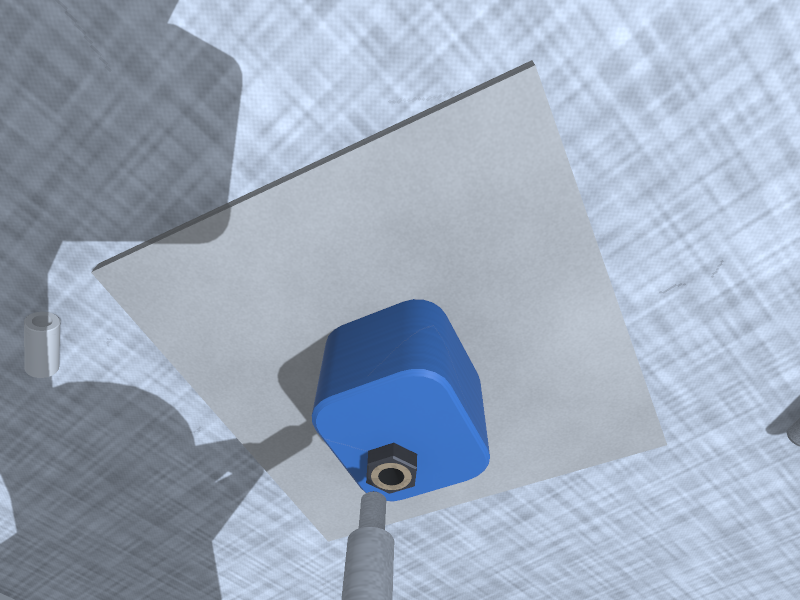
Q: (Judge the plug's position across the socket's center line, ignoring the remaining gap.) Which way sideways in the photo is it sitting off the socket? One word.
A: left
